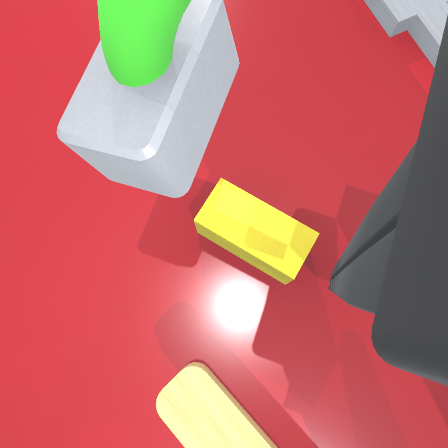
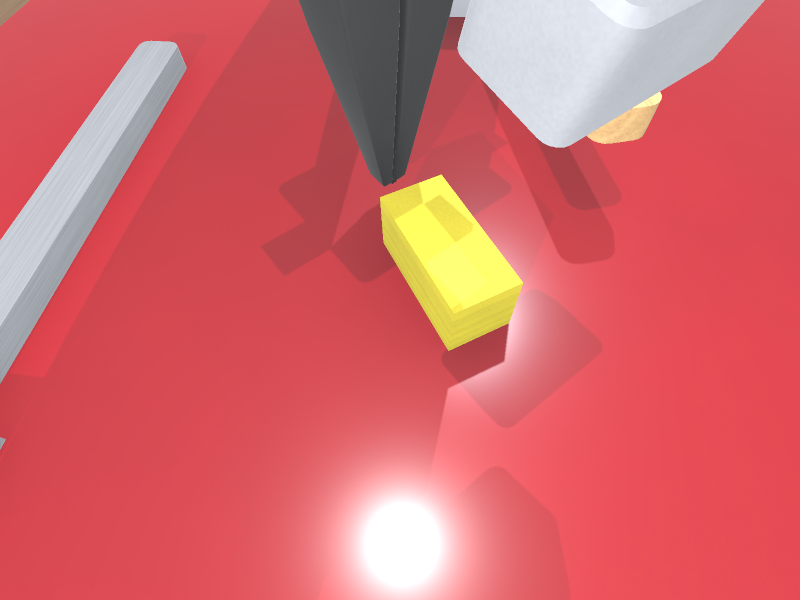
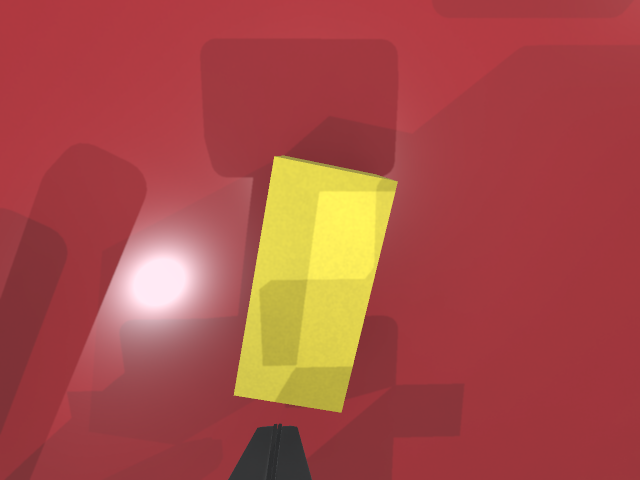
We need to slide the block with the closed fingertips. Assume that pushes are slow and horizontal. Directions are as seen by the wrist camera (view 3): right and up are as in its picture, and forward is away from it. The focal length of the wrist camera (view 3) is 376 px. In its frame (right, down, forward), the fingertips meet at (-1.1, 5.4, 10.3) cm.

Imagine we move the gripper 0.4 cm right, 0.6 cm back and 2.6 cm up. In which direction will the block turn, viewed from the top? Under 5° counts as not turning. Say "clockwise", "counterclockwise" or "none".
none
